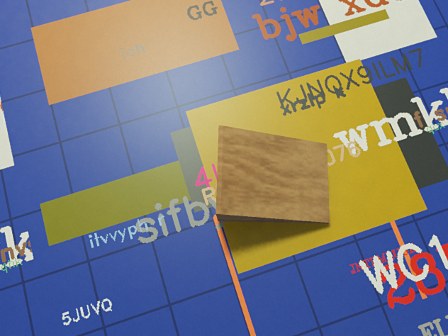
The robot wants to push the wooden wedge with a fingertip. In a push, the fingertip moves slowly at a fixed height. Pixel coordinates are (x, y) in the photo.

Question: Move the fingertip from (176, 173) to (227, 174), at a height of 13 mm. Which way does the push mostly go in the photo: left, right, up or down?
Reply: right

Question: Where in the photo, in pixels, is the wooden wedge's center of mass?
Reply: (260, 178)

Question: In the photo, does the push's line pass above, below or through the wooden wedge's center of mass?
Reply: Through it

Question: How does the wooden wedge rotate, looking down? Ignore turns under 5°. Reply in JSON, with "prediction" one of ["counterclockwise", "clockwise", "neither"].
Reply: {"prediction": "neither"}
